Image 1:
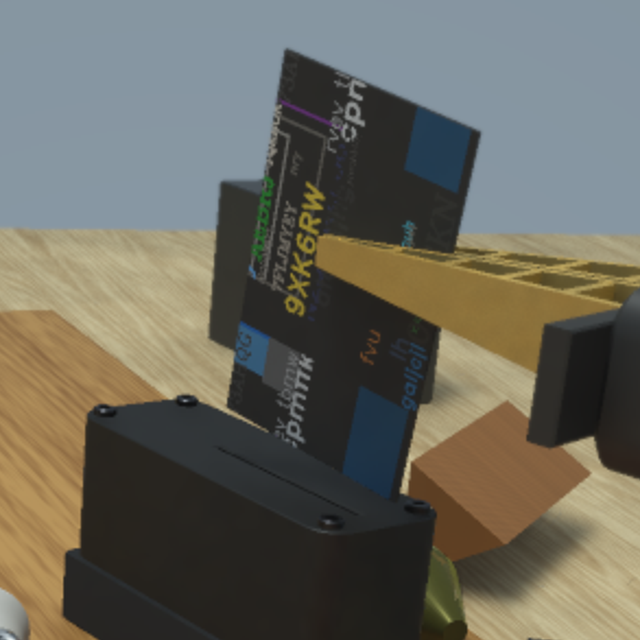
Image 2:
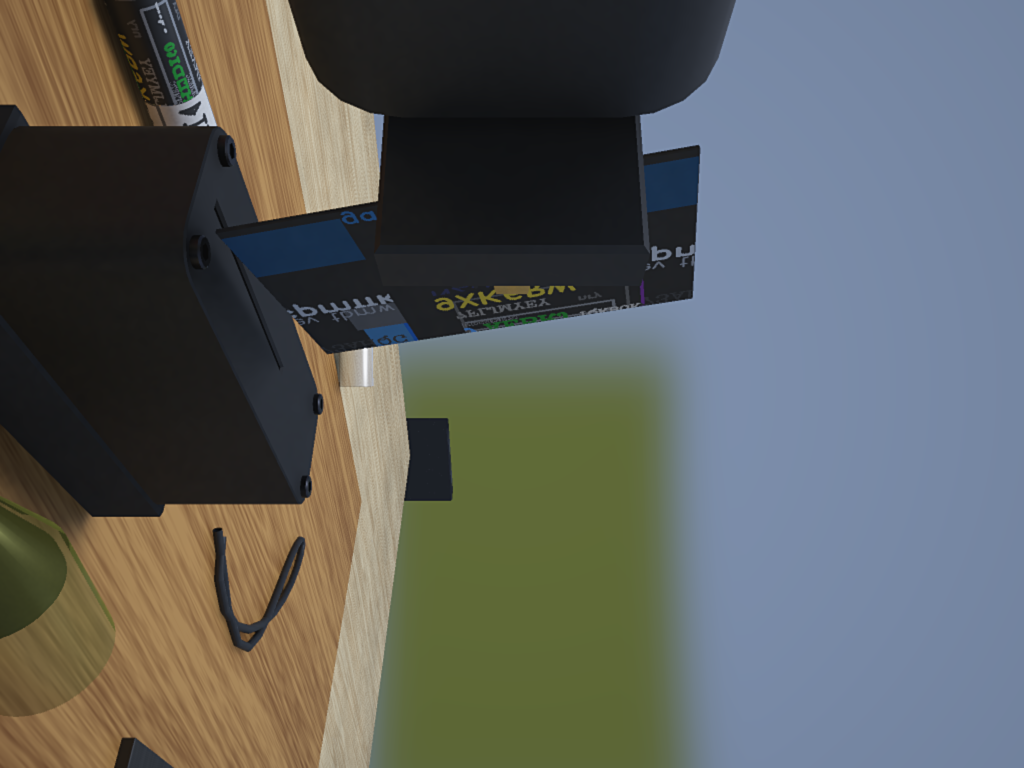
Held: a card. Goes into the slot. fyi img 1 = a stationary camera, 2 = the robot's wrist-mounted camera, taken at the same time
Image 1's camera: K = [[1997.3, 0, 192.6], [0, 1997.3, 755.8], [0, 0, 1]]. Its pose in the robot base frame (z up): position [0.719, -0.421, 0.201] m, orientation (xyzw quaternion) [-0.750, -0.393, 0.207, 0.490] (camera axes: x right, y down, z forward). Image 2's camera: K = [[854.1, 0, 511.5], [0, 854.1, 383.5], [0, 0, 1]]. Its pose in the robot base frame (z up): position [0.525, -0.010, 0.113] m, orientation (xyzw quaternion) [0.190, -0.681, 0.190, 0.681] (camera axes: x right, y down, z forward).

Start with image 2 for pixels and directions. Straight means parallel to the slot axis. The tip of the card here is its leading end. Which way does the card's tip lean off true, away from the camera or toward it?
Away

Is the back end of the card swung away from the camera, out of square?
No

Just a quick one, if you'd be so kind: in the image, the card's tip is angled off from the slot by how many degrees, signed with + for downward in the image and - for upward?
+9°

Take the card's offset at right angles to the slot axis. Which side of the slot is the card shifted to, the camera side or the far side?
The camera side, 4.9 mm.

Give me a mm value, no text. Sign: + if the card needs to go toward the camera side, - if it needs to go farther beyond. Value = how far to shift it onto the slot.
-4.9

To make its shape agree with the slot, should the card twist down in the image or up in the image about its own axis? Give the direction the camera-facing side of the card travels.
Up

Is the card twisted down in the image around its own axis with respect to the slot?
Yes

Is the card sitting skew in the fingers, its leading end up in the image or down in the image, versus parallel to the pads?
Down
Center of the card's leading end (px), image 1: (309, 454)
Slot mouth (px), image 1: (286, 478)
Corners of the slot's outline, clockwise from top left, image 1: (217, 447), (222, 446), (360, 512), (355, 513)
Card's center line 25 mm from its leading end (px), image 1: (328, 356)
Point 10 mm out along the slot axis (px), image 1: (290, 437)
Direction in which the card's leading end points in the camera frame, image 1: [-0.14, 0.80, 0.58]
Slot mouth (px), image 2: (253, 298)
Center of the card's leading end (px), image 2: (278, 300)
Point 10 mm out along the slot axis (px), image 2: (300, 298)
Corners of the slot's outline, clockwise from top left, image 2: (218, 205), (282, 365), (281, 371), (216, 212)
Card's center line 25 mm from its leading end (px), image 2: (394, 281)
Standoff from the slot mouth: 6.7 mm
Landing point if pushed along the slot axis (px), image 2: (246, 300)
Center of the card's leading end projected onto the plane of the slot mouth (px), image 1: (306, 481)

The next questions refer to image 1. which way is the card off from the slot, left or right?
right

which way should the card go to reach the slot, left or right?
left
